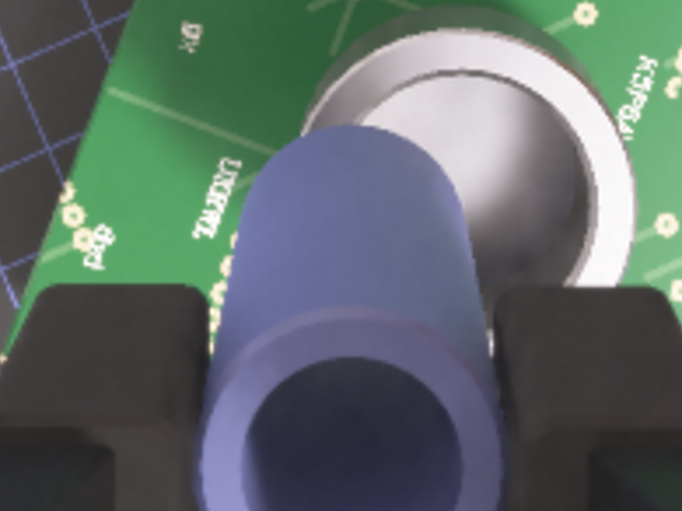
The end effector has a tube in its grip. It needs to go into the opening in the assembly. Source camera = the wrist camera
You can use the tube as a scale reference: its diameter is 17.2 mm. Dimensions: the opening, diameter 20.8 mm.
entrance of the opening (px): [461, 206]
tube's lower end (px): [352, 238]
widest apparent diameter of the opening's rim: 260 px
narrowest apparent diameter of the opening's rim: 255 px
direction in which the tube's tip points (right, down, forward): [0.00, 0.00, 1.00]
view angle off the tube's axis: 14.1°
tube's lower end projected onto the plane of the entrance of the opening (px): [356, 202]
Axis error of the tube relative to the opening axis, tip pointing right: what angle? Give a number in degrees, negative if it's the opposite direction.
-1.5
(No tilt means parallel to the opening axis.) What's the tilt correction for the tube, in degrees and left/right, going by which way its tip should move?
1.5° right
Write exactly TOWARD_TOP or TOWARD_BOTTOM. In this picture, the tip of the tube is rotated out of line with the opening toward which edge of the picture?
TOWARD_TOP
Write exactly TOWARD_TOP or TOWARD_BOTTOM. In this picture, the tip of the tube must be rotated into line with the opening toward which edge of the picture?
TOWARD_BOTTOM
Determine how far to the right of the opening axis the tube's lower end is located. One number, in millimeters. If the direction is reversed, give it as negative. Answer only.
-8.5
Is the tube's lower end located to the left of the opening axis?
yes
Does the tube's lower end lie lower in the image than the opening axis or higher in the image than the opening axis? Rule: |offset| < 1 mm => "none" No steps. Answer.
none
